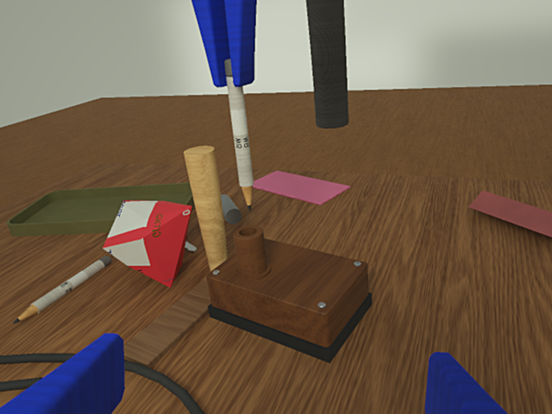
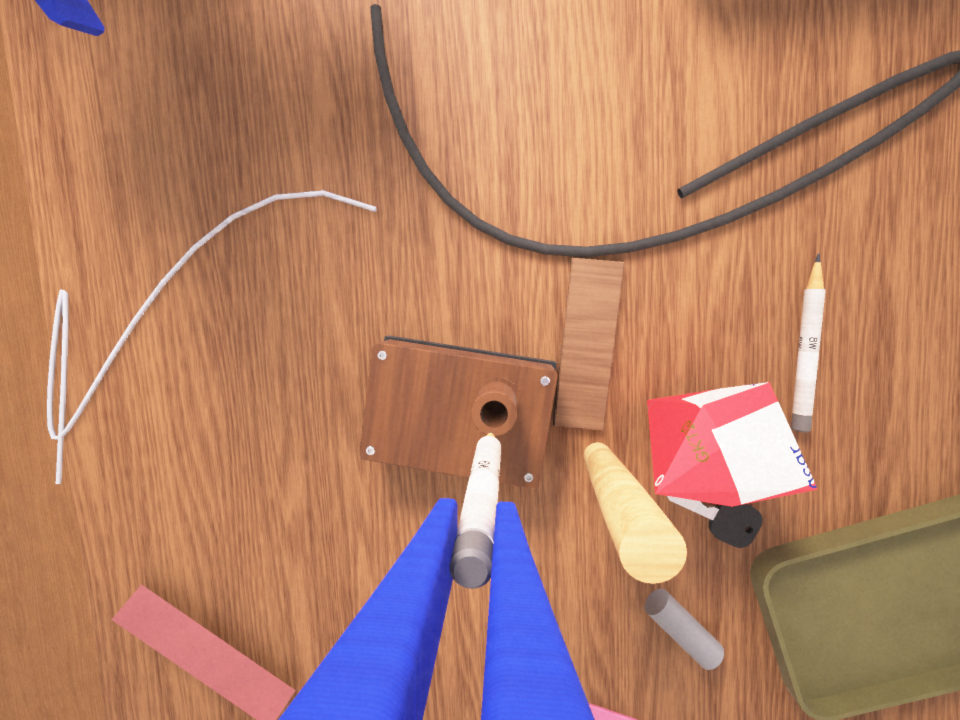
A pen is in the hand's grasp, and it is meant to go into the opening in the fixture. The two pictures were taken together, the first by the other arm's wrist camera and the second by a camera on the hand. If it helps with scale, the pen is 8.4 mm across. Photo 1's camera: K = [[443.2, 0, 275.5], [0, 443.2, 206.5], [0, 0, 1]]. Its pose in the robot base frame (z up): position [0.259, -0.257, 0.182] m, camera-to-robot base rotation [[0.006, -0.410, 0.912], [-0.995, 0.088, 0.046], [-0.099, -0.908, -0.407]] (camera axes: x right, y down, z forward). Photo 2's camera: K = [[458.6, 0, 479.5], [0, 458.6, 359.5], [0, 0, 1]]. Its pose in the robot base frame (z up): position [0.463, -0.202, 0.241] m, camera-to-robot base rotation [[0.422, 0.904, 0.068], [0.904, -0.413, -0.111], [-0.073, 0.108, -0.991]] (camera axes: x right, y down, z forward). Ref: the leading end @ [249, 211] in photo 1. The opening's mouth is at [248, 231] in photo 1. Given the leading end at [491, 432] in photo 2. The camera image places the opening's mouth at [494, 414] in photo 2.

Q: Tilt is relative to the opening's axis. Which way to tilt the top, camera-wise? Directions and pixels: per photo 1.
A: Toward the camera.

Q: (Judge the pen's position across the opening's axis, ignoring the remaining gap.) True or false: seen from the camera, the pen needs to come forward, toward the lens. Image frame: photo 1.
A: True

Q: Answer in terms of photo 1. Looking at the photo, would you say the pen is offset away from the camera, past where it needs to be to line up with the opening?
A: Yes

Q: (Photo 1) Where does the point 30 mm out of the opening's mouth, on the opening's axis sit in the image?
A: [241, 185]

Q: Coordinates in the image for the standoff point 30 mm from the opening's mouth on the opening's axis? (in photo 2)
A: [490, 434]

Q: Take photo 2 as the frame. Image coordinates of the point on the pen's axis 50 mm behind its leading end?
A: [482, 488]

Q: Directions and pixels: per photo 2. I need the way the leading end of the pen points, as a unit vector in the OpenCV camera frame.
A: [0.07, -0.14, 0.99]

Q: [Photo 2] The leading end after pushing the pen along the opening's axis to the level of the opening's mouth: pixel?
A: [492, 425]

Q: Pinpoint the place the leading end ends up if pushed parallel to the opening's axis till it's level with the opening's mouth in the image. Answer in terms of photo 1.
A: [252, 228]
